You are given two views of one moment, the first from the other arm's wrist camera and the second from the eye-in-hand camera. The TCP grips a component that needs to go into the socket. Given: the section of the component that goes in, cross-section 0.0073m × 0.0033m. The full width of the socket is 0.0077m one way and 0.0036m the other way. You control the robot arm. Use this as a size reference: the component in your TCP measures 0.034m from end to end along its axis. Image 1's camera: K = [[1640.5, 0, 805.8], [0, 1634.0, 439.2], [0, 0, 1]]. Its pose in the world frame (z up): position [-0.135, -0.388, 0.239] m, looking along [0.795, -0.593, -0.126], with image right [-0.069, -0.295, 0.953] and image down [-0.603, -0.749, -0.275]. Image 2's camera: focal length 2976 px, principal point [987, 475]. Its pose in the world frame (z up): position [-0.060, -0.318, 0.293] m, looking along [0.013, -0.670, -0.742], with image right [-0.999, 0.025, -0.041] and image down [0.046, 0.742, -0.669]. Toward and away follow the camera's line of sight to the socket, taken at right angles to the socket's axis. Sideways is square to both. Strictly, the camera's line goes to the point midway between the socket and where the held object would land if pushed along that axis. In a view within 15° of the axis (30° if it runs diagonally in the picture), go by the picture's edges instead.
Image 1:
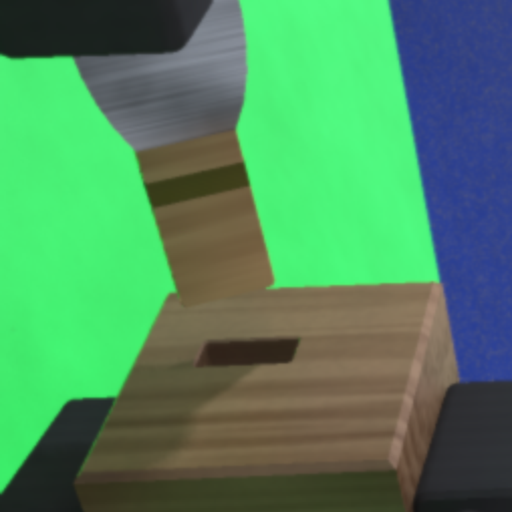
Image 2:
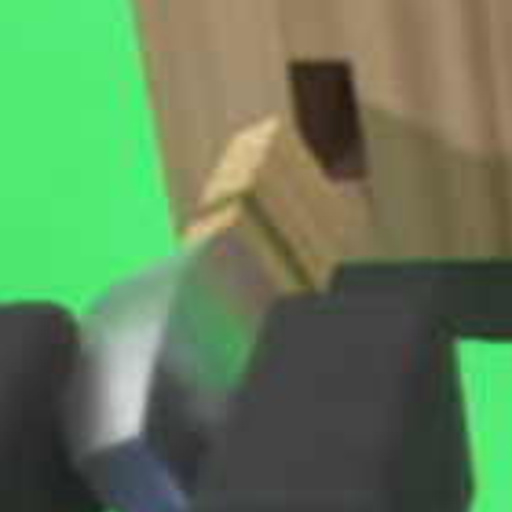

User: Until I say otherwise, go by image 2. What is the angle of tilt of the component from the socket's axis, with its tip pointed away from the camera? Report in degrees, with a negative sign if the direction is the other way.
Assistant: -1.1
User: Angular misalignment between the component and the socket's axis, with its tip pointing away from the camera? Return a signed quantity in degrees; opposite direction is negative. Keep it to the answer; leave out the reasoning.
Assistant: -1.1
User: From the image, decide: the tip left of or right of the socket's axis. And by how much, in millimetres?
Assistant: Left, 0.6 mm
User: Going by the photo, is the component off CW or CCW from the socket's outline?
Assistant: It's off 24.2° CCW.
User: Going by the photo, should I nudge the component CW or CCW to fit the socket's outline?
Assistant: Nudge it 24.2° CW.
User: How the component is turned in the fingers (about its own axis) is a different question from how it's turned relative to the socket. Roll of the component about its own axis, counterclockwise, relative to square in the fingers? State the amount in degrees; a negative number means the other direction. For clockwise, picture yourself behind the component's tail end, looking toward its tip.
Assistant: +24.2
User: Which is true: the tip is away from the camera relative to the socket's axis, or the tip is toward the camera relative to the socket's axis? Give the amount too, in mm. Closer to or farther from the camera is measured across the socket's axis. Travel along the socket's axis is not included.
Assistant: Away, 1.1 mm
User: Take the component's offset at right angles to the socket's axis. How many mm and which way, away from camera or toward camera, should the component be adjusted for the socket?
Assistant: 1.1 mm toward the camera.
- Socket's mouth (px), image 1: [247, 351]
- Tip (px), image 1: [226, 287]
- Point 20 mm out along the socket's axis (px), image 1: [186, 127]
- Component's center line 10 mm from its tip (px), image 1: [194, 175]
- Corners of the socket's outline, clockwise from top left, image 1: [205, 340], [299, 337], [290, 362], [194, 366]
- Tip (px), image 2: [294, 176]
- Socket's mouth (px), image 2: [328, 123]
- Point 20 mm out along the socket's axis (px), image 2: [260, 288]
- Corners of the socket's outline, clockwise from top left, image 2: [286, 62], [350, 61], [368, 182], [306, 184]
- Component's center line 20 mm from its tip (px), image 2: [214, 356]
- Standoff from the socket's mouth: 5.5 mm
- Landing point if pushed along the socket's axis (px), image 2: [311, 134]
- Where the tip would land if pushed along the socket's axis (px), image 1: [241, 344]
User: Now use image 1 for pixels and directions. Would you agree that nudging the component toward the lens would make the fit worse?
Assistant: No
